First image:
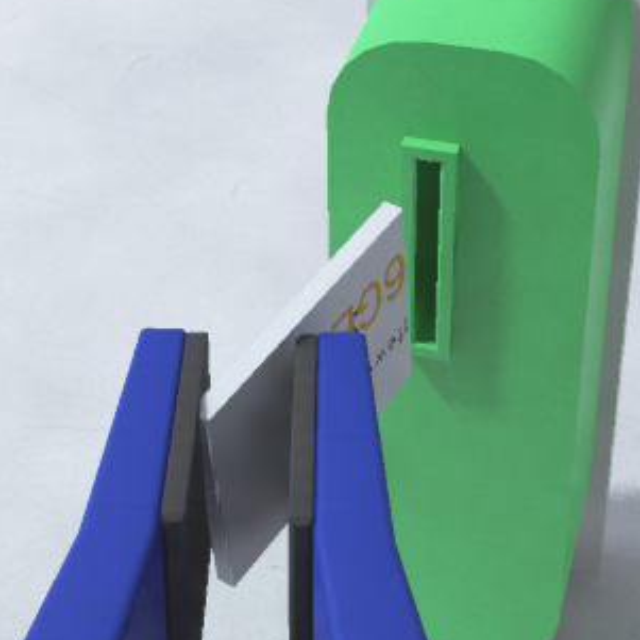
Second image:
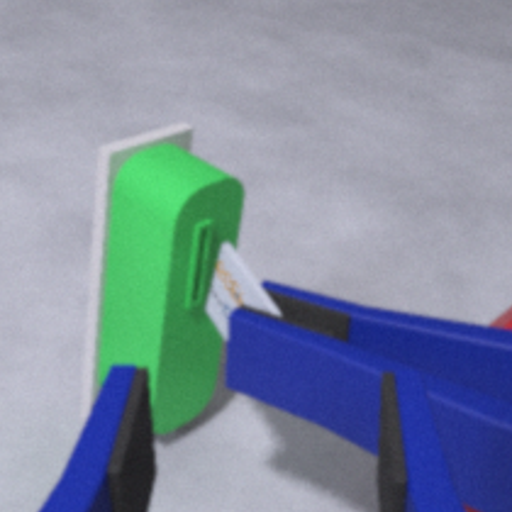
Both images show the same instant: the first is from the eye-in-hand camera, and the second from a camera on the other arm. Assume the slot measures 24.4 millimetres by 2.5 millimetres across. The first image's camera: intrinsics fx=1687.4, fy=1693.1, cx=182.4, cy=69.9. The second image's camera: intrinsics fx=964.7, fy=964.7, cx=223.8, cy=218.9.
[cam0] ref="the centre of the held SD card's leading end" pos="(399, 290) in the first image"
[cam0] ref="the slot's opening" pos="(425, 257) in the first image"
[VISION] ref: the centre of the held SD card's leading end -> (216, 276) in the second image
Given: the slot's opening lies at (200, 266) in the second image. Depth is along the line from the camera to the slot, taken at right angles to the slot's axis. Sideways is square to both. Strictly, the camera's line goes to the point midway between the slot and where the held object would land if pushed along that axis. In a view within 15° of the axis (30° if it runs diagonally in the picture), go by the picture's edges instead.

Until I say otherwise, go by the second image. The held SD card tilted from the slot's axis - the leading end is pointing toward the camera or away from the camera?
Away
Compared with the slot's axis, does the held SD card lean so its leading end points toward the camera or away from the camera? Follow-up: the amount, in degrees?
Away, 10°
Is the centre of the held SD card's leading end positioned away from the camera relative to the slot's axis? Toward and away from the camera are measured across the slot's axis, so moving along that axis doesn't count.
No
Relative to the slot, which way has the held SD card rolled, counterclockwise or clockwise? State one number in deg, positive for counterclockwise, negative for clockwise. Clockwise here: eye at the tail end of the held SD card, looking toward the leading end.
0
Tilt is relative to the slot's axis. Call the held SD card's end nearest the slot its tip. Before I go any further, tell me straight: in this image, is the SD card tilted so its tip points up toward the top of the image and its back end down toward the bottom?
Yes
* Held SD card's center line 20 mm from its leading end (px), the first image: (286, 418)
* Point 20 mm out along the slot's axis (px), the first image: (379, 380)
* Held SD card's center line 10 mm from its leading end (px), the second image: (232, 299)
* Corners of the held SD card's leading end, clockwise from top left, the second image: (222, 243), (228, 242), (212, 308), (205, 309)
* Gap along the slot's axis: 7 mm
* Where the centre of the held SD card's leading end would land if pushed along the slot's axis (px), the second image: (198, 264)
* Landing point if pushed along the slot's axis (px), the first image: (415, 248)
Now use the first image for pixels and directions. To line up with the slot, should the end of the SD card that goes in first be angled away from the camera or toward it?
away
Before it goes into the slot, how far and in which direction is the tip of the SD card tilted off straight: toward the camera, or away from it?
12° toward the camera
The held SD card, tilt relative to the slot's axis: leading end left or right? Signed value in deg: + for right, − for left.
16
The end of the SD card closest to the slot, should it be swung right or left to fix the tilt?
It should be swung left.
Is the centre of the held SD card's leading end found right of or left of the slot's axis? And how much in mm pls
Left, 1 mm
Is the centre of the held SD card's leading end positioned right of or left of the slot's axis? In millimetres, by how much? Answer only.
Left, 1 mm
